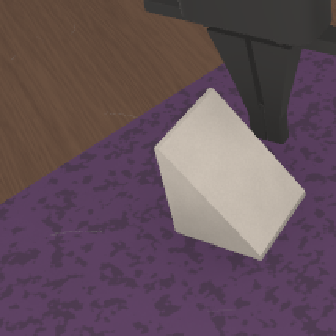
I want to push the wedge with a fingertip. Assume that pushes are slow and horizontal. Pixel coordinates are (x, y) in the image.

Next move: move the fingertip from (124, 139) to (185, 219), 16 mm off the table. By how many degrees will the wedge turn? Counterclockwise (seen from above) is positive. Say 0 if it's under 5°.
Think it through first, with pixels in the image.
In the image, it goes mostly down.
The center of mass is at (224, 181).
The push's line passes left of the center of mass.
Pushing down, left of the center of mass, turns it counterclockwise.
Answer: 39
